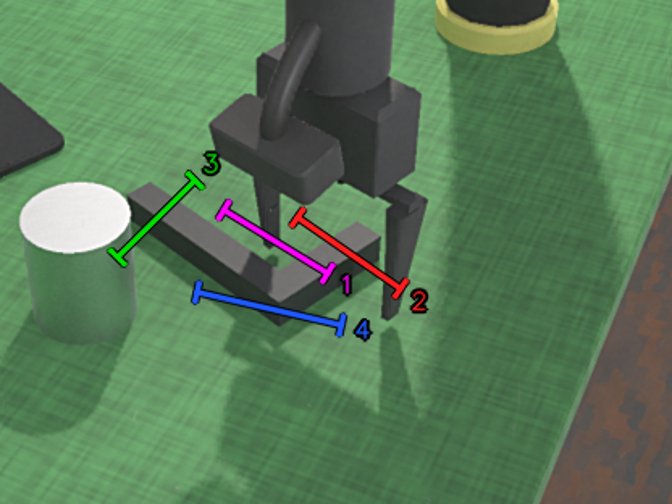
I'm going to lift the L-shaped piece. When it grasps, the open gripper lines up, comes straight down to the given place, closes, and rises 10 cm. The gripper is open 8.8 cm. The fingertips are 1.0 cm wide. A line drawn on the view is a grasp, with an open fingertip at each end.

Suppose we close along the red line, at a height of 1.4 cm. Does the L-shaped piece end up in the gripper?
Yes
